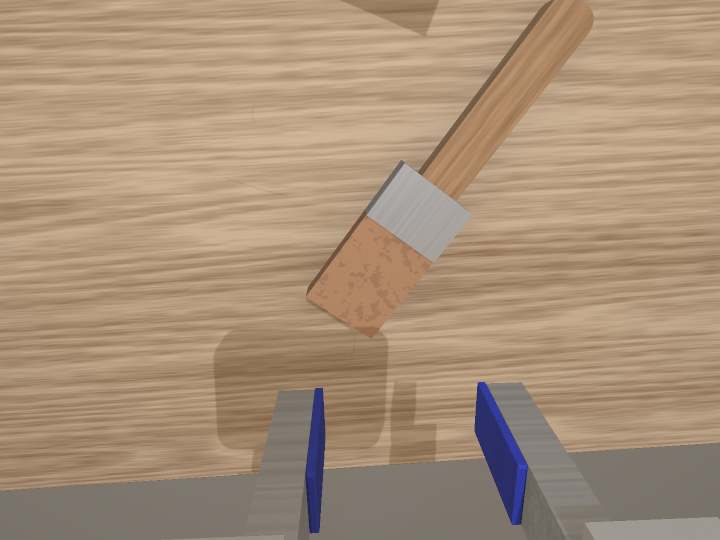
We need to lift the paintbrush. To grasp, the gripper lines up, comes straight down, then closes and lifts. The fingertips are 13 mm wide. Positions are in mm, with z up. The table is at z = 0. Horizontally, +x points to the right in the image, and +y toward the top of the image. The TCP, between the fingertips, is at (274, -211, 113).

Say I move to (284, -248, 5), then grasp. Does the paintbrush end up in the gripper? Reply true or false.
false

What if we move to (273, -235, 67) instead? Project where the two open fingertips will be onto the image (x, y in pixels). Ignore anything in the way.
(329, 386) and (431, 382)

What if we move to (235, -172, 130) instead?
(69, 270) and (283, 263)

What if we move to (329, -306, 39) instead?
(462, 488) and (539, 485)

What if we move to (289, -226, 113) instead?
(389, 461) and (533, 456)
